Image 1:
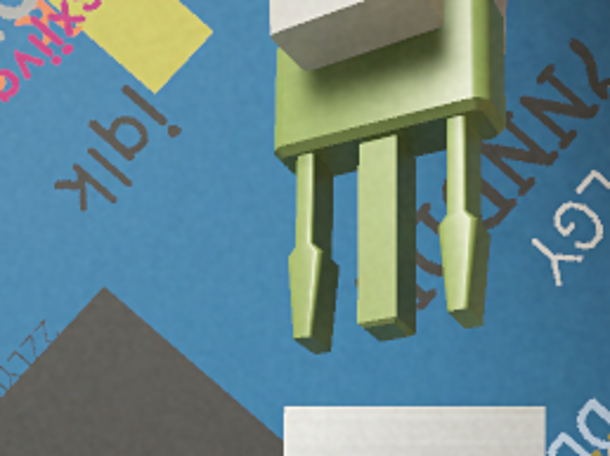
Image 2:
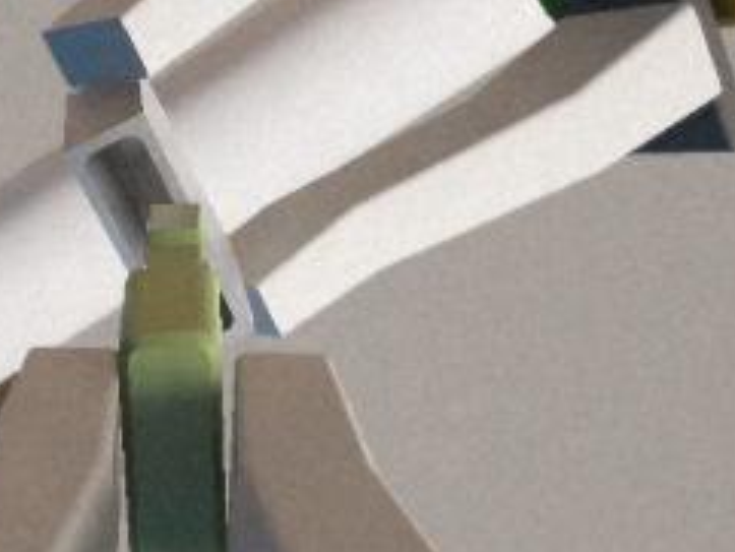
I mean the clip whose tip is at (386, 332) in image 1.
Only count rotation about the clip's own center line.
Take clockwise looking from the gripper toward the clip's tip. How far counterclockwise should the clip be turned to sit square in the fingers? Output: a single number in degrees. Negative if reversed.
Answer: -4
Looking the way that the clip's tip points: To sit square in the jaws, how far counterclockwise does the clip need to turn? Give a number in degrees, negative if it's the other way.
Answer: -4
